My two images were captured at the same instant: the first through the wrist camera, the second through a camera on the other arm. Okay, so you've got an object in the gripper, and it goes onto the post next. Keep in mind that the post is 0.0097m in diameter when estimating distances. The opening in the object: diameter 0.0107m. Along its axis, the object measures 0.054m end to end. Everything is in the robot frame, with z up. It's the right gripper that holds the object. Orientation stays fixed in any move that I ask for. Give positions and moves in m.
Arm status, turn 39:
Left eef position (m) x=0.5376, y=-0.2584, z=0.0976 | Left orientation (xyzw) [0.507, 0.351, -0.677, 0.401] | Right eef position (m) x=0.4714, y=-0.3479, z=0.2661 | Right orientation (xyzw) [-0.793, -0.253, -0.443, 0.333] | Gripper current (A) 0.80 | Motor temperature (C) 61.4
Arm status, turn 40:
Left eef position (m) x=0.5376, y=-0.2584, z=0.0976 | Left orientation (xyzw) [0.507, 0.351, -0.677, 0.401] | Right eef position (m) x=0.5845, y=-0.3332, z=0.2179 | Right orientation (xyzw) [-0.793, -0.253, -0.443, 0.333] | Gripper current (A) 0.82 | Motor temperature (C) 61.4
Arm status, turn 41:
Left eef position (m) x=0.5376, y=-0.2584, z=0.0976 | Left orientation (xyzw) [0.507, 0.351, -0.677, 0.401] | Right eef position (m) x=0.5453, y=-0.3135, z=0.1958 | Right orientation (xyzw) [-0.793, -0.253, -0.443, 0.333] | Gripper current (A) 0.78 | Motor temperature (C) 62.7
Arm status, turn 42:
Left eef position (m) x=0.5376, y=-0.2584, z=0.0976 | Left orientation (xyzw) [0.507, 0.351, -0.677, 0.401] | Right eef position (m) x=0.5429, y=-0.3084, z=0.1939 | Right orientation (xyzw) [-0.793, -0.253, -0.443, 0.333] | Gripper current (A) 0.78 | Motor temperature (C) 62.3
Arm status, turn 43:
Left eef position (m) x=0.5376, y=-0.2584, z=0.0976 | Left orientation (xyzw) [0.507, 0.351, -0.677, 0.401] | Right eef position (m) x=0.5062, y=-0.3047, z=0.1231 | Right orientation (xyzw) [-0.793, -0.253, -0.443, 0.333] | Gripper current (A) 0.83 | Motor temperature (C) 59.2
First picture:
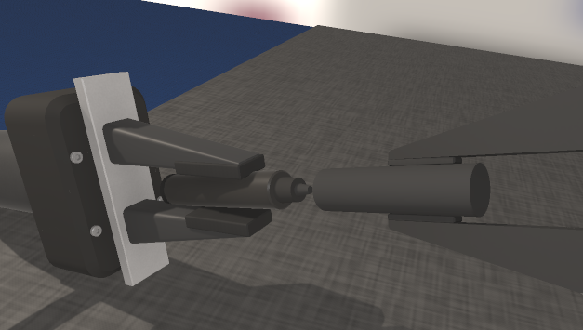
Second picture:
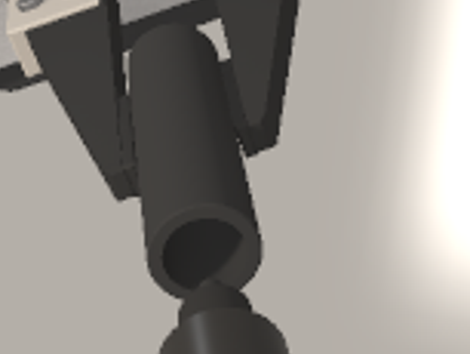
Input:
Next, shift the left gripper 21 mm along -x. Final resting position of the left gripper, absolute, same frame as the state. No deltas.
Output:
x=0.5166, y=-0.2584, z=0.0976
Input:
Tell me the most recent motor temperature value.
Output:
59.2 C
